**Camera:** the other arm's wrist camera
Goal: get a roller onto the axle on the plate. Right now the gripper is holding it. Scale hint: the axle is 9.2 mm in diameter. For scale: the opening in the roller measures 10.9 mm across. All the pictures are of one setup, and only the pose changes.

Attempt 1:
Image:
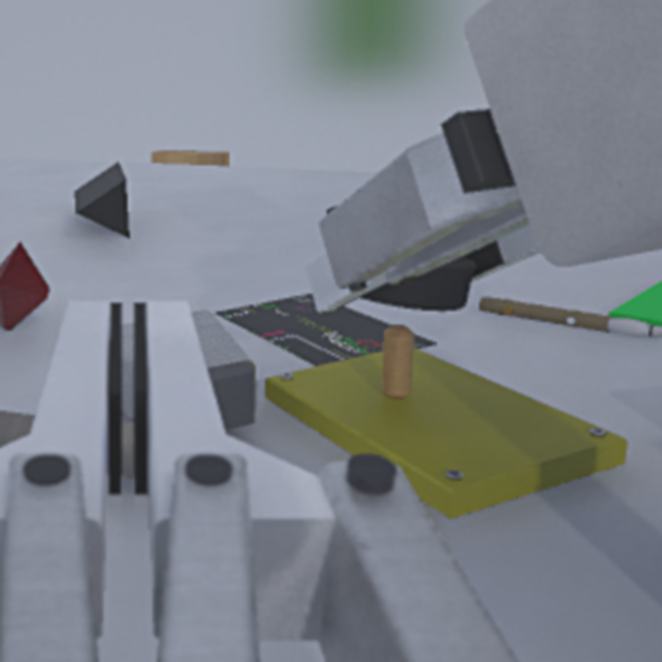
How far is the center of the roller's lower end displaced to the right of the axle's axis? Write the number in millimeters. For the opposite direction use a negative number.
-1.2
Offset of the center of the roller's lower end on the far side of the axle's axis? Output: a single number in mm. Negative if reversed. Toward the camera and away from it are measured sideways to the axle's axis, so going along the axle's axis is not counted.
-0.6
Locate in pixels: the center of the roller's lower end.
(396, 293)

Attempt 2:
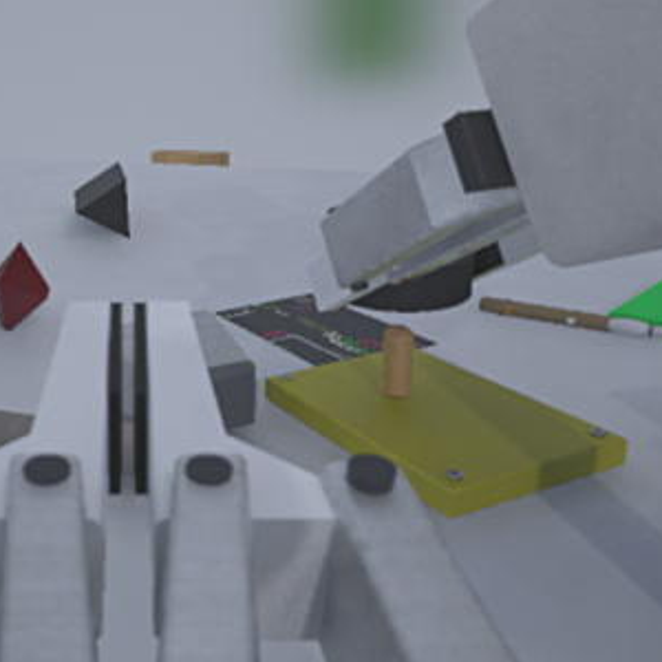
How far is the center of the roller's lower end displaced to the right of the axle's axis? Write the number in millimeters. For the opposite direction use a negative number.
0.0
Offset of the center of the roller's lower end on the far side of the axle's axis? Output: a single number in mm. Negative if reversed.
0.0
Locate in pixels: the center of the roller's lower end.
(400, 293)

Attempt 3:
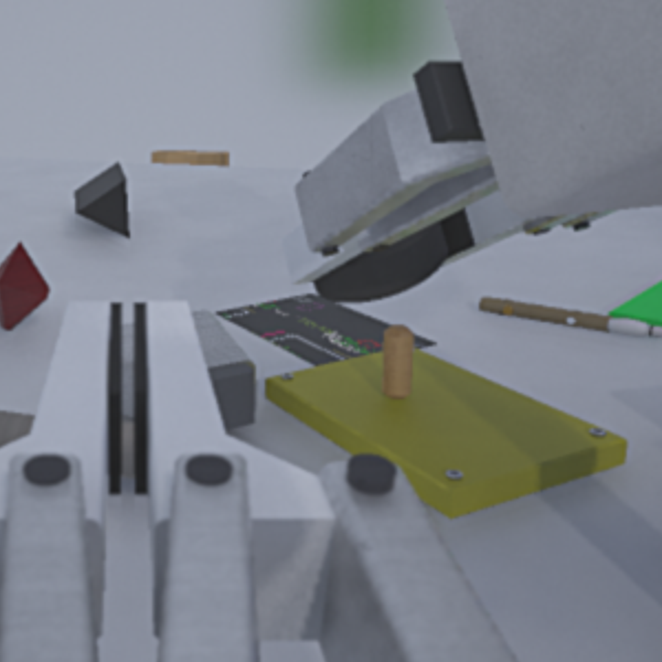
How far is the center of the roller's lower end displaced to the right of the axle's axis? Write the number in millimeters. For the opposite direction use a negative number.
-6.3
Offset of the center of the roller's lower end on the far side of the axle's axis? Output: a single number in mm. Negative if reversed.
2.5
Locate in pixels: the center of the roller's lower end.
(380, 269)

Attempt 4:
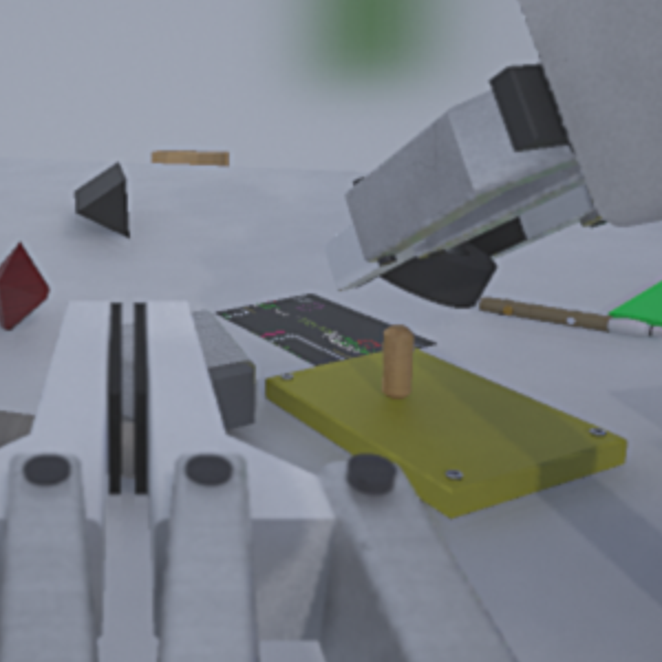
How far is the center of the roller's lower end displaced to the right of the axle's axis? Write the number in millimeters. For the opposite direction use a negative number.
2.7
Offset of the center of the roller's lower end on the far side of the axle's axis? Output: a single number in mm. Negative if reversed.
-3.7
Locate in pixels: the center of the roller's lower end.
(410, 275)

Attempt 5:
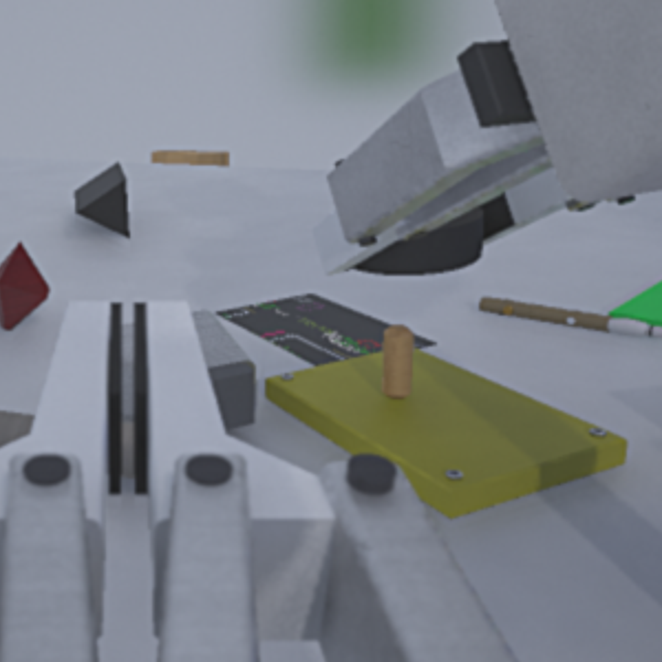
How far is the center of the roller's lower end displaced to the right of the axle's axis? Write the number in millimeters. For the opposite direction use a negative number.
2.2
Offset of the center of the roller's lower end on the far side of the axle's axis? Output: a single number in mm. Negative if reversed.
-1.8
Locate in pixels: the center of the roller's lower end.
(408, 256)

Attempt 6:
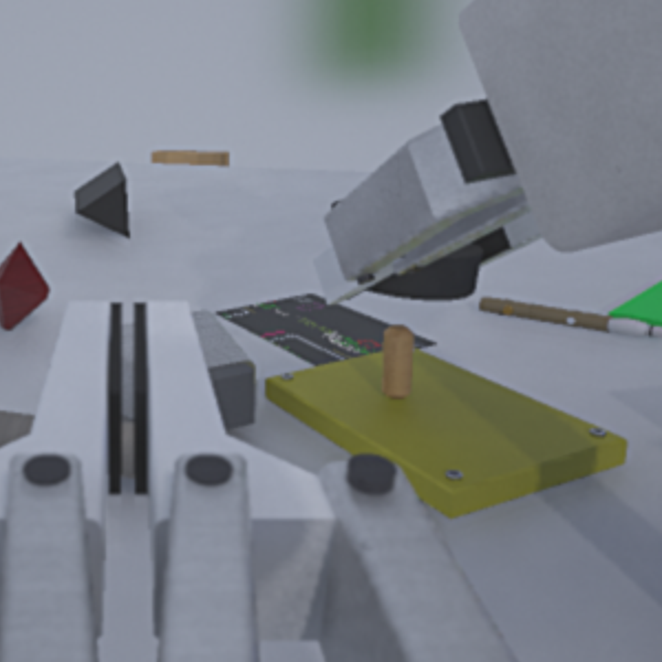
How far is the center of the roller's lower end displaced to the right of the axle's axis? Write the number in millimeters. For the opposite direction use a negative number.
1.3
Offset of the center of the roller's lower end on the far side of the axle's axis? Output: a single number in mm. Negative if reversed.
3.0
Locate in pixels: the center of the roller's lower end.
(404, 283)

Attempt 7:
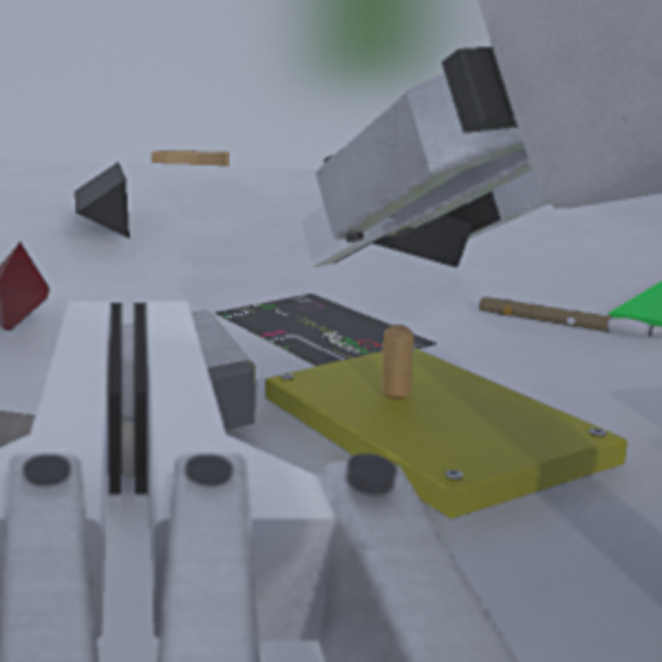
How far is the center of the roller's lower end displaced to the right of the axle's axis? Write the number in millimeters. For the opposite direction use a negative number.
-3.7
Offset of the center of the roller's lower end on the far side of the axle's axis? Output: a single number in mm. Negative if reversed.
-1.4
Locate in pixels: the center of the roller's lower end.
(389, 249)

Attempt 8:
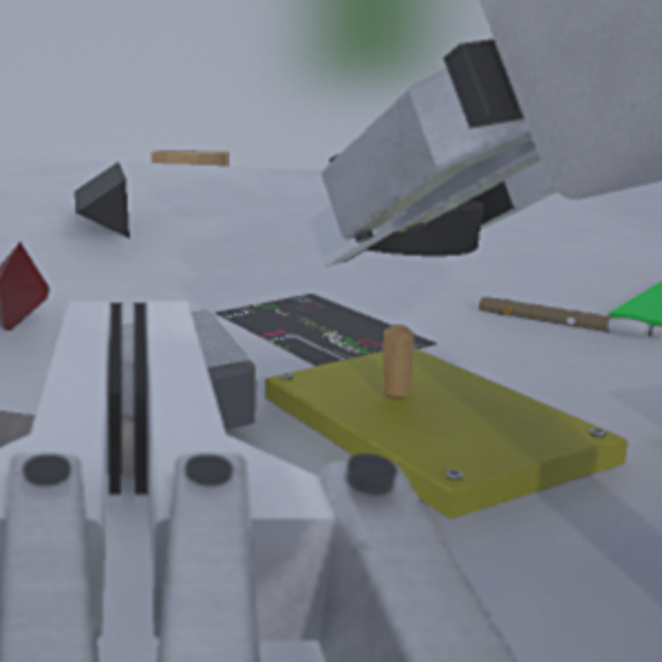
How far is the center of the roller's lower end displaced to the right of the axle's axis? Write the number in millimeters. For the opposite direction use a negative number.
0.9
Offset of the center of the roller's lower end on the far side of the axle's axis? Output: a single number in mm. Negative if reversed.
-1.4
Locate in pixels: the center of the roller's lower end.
(405, 244)
